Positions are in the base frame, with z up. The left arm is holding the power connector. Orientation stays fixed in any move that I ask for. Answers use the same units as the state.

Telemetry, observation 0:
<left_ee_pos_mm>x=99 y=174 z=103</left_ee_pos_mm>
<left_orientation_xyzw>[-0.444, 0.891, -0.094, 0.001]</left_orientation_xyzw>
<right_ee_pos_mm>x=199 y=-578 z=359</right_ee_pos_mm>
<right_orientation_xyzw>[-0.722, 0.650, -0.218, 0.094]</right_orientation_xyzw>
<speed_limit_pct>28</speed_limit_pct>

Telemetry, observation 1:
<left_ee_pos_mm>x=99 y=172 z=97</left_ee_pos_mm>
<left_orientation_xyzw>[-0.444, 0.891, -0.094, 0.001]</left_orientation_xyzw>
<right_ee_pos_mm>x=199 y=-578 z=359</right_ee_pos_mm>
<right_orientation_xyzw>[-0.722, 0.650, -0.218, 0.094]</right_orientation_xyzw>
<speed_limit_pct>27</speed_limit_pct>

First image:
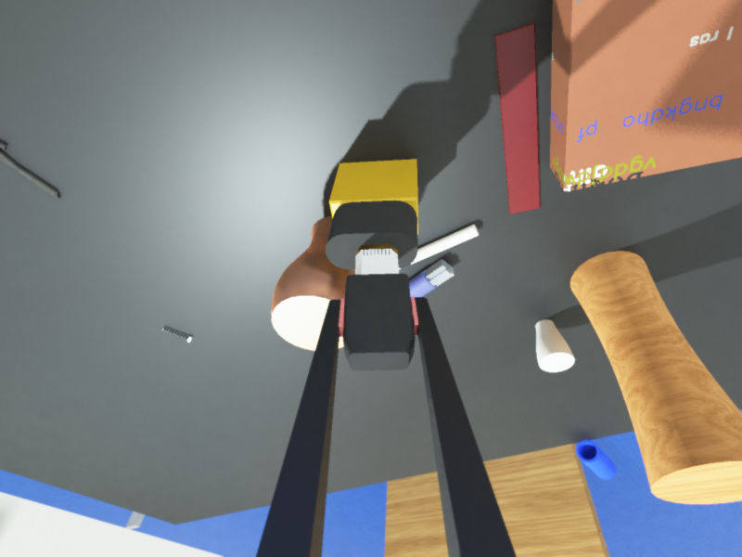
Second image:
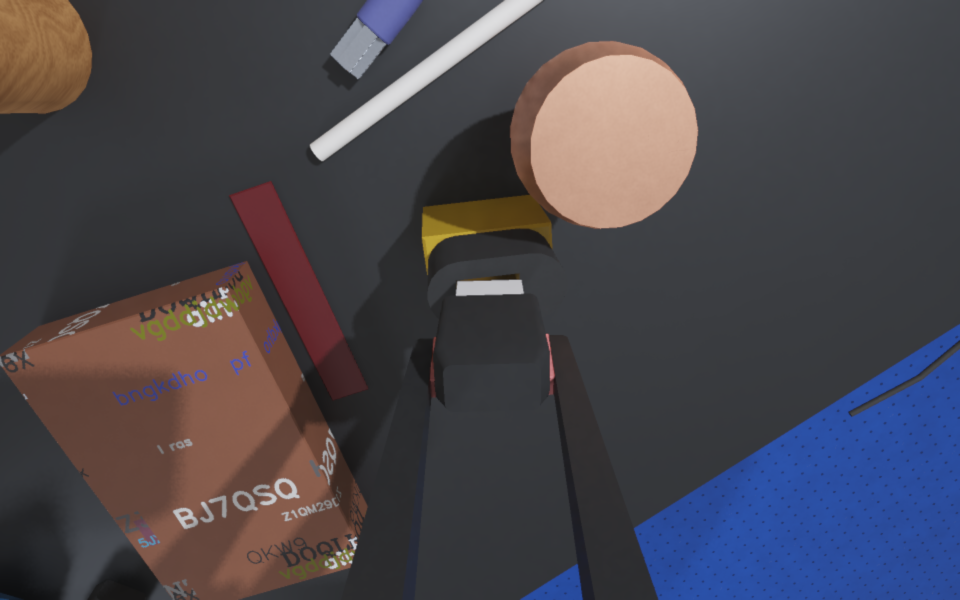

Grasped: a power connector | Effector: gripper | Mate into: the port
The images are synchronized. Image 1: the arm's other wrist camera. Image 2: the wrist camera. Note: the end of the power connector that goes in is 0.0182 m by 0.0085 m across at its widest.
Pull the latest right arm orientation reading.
[-0.722, 0.650, -0.218, 0.094]

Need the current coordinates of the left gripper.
x=99 y=172 z=97
